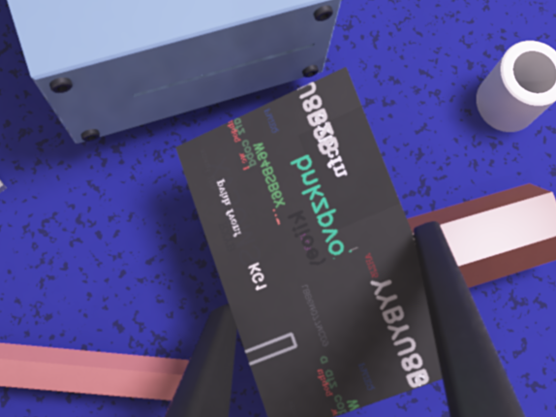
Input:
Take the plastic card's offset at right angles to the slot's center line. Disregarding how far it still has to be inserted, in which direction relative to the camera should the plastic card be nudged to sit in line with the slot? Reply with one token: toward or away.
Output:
away
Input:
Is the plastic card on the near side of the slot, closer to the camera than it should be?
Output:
Yes
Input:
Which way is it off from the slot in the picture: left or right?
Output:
Right
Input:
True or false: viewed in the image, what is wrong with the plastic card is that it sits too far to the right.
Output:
True
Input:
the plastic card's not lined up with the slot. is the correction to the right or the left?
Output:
to the left
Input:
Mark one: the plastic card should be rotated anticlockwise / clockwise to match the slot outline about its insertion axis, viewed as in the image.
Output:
clockwise
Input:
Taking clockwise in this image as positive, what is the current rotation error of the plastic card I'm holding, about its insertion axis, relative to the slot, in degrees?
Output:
-23°
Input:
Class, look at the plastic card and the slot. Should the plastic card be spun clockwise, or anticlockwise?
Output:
clockwise
